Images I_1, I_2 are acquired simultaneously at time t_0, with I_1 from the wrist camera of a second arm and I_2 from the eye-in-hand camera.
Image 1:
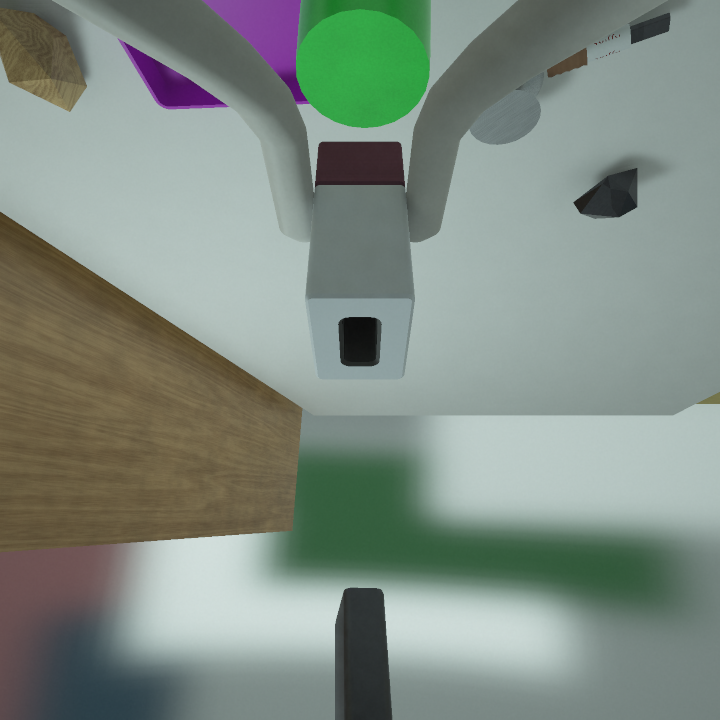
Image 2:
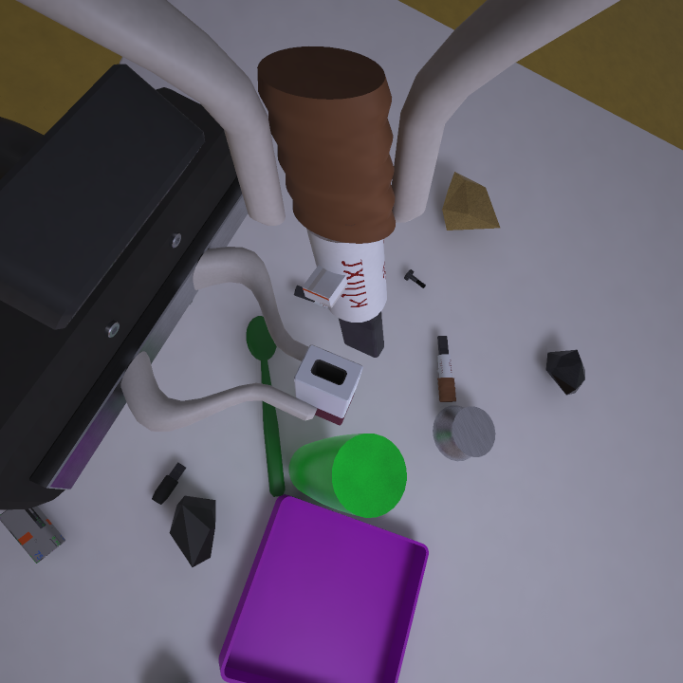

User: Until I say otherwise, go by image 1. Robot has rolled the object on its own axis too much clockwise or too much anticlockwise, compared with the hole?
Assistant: clockwise
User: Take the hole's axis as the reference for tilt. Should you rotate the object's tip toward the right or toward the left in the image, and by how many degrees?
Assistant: Toward the right, 2°
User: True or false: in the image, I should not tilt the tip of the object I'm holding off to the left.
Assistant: True
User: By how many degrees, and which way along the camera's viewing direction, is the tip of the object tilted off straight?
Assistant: 13° away from the camera
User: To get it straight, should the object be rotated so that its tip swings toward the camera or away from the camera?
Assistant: Toward the camera
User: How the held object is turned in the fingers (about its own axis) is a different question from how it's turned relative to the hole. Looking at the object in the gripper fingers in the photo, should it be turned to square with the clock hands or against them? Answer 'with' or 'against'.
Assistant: against
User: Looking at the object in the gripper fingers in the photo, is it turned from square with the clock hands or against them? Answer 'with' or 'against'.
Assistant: with
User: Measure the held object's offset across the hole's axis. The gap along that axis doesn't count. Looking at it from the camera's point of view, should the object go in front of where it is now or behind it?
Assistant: front
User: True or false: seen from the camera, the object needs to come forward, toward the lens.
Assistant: True
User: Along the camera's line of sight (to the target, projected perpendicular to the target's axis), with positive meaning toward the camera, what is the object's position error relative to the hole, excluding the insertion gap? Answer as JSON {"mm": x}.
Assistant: {"mm": -8.0}
